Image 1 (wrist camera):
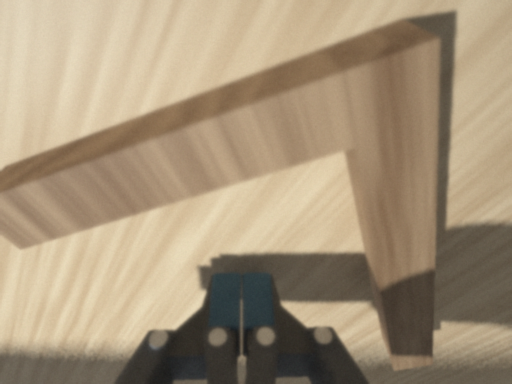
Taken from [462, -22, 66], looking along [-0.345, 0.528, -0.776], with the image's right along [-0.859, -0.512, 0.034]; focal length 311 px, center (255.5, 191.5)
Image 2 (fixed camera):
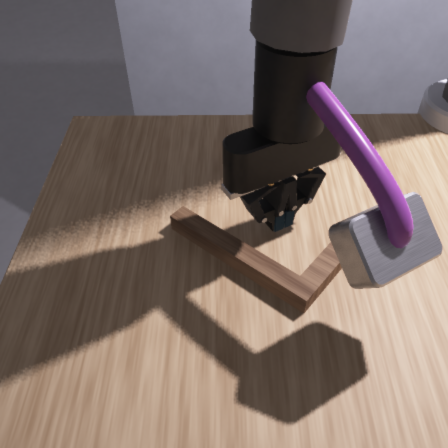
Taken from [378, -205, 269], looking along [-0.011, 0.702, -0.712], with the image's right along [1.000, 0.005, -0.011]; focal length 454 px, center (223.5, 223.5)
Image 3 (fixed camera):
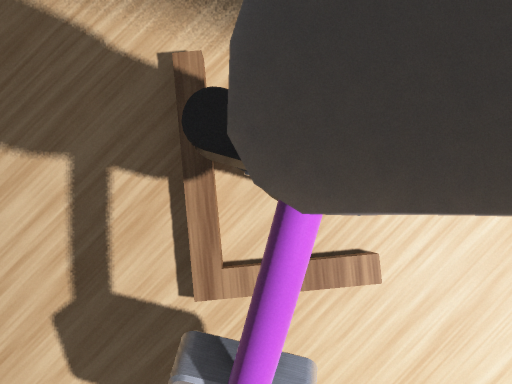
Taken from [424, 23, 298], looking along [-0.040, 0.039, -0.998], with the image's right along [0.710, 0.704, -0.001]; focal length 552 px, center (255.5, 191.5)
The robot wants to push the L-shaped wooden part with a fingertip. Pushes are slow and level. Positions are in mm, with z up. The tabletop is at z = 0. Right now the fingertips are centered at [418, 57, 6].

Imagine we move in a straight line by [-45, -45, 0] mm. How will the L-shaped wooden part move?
It slides, and turns counterclockwise by about 20° (seen from above).

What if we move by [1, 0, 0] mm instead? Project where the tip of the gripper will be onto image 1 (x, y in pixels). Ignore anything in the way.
[238, 287]

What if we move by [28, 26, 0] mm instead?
[136, 305]
